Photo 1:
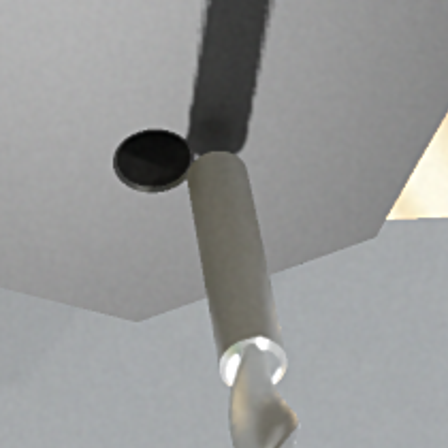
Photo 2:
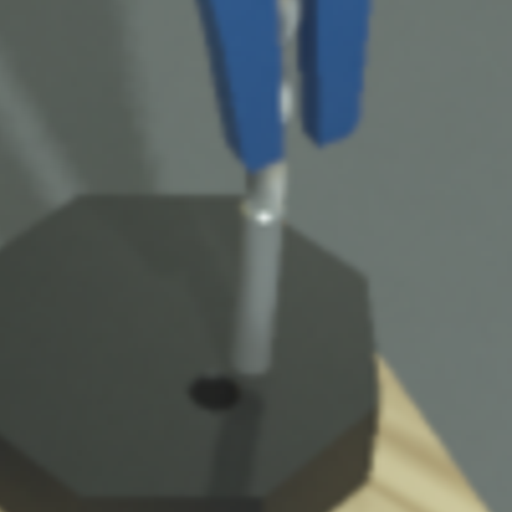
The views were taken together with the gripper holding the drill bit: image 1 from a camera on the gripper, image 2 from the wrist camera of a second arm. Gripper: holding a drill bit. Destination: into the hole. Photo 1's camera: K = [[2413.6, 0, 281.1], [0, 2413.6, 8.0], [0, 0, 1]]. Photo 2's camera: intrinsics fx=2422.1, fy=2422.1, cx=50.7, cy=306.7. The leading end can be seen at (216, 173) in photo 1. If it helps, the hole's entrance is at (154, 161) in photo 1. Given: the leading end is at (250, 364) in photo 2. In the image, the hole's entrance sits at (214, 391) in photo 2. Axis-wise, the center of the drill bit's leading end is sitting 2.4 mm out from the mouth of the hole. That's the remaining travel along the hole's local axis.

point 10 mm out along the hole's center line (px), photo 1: (159, 243)
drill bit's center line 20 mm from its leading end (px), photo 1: (246, 328)
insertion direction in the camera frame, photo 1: [-0.09, -0.58, 0.81]
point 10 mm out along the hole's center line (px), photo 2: (218, 334)
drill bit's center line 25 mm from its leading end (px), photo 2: (263, 202)
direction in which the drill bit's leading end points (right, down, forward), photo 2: [-0.01, 0.77, 0.64]
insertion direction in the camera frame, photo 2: [0.00, 0.70, 0.71]
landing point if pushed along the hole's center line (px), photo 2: (249, 378)
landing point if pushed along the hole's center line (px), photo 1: (214, 154)

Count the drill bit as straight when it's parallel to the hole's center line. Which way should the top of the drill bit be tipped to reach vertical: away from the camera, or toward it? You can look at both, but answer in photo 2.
toward

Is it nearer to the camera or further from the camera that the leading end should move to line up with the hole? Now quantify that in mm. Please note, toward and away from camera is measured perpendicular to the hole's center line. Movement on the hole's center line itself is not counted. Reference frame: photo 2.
nearer, 3 mm

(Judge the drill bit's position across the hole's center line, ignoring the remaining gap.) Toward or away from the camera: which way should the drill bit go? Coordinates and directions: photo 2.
Toward the camera

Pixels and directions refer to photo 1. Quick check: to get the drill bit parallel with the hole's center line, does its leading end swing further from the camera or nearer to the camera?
nearer

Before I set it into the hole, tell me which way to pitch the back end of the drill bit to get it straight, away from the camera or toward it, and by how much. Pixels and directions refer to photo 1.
Away from the camera by 5°
